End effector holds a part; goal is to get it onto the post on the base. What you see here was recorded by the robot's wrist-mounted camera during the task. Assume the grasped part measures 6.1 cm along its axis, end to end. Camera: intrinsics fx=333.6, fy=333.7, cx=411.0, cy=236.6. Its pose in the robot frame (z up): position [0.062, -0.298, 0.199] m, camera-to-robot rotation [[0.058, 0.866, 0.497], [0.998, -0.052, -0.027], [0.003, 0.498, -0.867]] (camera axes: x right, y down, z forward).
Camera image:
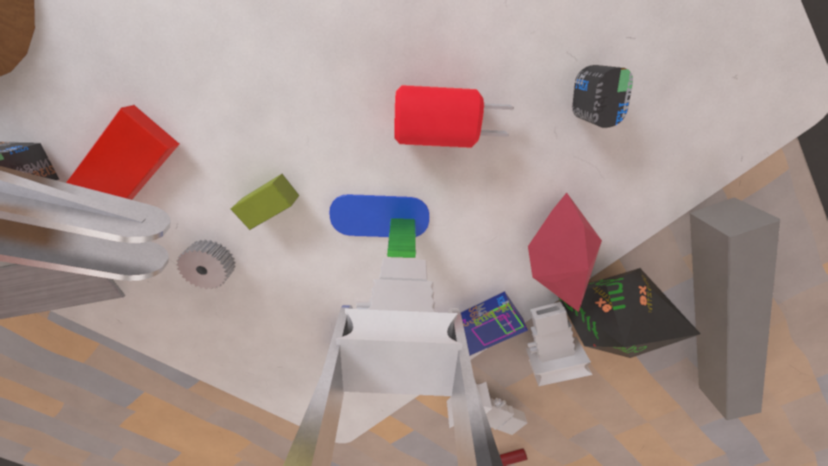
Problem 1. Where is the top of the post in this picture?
(401, 254)
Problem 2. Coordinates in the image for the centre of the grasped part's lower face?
(404, 267)
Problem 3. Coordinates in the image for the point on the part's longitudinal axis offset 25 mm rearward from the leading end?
(402, 299)
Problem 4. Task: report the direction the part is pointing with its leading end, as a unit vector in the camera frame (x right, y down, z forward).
[0.01, -0.46, 0.89]
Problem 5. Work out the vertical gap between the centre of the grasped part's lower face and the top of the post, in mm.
12 mm
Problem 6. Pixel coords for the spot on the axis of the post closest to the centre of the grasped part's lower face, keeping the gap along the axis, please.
(400, 267)
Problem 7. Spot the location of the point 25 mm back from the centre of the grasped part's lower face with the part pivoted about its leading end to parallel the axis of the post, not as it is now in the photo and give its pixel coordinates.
(403, 301)
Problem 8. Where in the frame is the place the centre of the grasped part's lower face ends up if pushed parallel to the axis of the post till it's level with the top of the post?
(404, 254)
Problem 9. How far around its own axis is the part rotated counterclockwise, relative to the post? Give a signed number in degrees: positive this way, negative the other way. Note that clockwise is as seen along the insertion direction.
0
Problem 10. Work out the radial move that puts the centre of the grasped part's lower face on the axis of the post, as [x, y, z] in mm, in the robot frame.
[-0.2, -1.7, 0.0]
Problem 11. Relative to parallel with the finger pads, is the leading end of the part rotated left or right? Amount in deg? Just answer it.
Right, 1°
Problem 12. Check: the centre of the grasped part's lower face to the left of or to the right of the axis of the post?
Right
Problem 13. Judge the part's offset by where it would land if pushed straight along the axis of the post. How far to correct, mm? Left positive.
2 mm
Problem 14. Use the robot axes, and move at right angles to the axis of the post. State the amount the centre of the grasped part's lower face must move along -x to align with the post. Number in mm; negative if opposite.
0
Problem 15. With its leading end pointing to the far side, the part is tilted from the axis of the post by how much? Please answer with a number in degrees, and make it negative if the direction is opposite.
2
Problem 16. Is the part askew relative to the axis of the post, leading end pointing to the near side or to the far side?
Far side
